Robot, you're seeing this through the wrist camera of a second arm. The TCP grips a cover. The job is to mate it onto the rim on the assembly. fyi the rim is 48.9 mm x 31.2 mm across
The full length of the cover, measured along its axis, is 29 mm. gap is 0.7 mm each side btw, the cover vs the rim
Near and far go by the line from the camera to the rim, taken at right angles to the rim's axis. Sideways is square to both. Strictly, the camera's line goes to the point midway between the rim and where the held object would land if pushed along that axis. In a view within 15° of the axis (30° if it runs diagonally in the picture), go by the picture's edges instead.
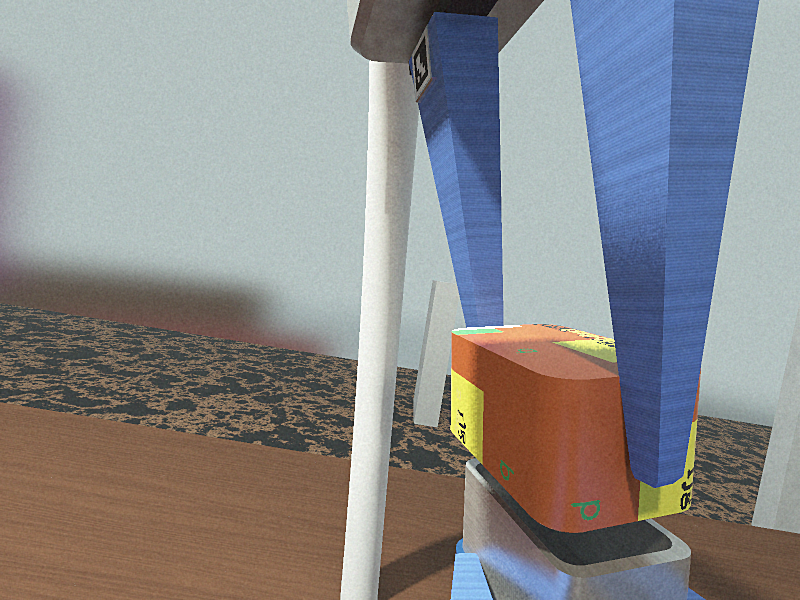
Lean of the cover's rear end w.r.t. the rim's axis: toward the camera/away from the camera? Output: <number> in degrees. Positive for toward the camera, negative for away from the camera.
2

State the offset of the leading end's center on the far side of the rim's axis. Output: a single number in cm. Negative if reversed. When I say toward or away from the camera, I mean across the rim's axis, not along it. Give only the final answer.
0.11

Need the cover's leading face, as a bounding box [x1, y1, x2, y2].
[443, 412, 707, 539]

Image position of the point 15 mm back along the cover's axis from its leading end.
(551, 399)

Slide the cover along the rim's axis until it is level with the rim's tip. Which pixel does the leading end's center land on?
(547, 494)

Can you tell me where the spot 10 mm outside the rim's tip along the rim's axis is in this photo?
(561, 459)

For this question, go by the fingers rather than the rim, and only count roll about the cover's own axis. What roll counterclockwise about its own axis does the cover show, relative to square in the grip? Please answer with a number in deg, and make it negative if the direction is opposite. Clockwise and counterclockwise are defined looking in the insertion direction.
0

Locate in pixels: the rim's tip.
(559, 498)

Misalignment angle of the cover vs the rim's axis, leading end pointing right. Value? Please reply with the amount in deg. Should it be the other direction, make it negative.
1

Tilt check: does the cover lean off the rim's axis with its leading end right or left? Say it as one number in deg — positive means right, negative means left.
1

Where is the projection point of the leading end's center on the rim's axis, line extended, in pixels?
(561, 462)

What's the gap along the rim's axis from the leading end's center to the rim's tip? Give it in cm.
0.93 cm

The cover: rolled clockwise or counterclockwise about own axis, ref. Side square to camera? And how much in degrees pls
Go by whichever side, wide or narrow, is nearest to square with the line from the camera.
35° counterclockwise

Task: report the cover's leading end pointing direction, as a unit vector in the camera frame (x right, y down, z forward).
[0.00, 0.99, 0.11]

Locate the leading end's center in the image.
(549, 458)

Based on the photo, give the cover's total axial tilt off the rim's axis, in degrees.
2
